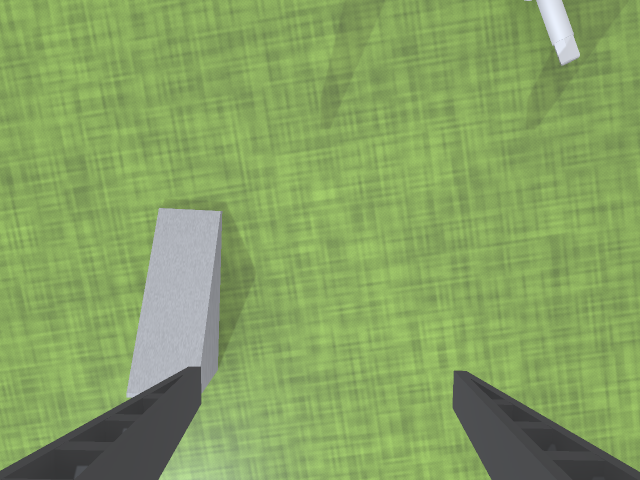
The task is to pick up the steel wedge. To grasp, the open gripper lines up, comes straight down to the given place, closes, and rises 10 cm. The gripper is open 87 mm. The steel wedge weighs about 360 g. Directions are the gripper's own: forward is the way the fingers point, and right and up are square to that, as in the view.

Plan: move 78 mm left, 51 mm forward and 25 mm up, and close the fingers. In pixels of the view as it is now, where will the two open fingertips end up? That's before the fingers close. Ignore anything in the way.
(73, 283) and (254, 285)

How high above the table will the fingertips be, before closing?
14 mm

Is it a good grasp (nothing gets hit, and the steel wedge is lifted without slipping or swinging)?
Yes
